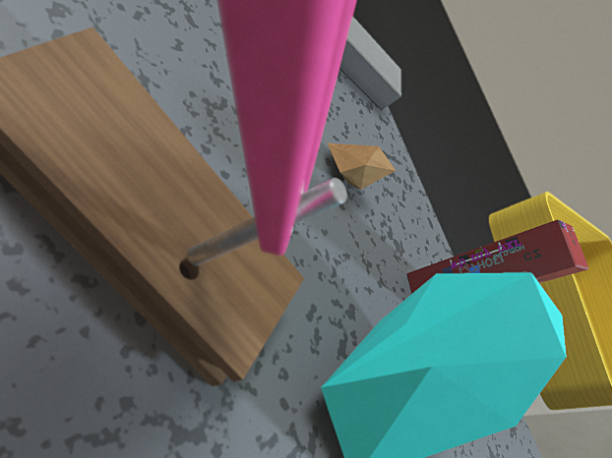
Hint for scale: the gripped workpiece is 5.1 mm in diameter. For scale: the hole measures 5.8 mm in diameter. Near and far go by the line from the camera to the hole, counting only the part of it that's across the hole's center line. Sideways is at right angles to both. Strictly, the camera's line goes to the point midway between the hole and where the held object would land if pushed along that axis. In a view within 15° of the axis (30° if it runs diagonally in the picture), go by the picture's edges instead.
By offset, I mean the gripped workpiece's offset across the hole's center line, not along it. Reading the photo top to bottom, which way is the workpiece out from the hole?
Toward the top

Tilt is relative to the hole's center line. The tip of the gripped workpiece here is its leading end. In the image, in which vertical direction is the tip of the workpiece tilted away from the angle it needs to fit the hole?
Up

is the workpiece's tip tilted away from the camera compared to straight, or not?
no

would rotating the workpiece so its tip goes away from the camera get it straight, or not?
yes

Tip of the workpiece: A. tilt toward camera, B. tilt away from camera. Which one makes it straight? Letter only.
B

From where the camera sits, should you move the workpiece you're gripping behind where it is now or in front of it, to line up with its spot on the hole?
In front

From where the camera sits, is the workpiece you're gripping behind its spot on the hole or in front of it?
Behind

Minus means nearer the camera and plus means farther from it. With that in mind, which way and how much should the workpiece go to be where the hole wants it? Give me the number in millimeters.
-3 mm
